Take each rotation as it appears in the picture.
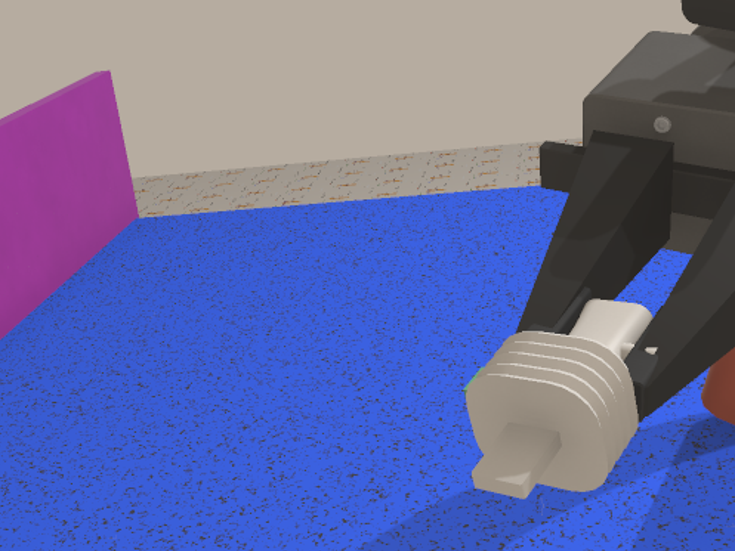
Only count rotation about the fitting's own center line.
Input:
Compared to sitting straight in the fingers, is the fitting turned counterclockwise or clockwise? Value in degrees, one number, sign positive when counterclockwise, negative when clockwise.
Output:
8
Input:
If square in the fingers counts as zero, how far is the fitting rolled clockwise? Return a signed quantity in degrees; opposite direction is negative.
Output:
-8
